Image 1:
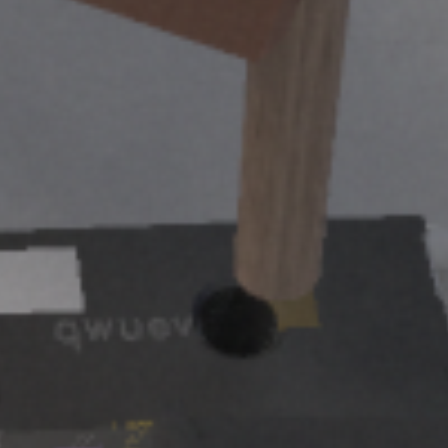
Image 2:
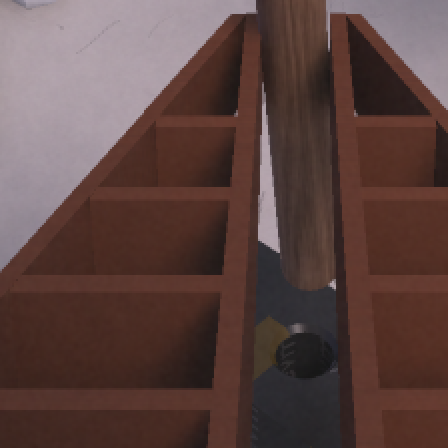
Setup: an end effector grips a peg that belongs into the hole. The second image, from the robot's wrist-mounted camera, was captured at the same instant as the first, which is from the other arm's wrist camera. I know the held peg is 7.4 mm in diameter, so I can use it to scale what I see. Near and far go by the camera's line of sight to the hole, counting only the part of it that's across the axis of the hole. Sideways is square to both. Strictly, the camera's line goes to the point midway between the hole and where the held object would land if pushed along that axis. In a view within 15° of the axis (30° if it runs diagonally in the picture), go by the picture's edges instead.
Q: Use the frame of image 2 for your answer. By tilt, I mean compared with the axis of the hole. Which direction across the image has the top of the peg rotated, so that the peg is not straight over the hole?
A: Left

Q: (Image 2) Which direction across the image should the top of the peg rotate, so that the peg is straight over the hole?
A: Right

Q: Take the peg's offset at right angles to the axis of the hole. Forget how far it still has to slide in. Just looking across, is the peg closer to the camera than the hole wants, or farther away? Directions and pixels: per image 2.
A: farther away

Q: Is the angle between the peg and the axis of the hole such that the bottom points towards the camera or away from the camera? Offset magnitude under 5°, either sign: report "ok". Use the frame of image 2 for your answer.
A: Away
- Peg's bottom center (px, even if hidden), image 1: (276, 276)
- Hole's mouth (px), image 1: (239, 318)
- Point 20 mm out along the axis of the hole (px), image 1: (284, 214)
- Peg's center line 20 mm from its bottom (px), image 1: (289, 122)
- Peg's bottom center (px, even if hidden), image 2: (310, 269)
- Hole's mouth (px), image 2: (304, 350)
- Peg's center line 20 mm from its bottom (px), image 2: (303, 171)
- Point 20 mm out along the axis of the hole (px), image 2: (305, 230)
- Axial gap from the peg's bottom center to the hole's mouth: 12.0 mm
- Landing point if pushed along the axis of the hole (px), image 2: (310, 339)
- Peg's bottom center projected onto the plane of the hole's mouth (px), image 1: (249, 335)
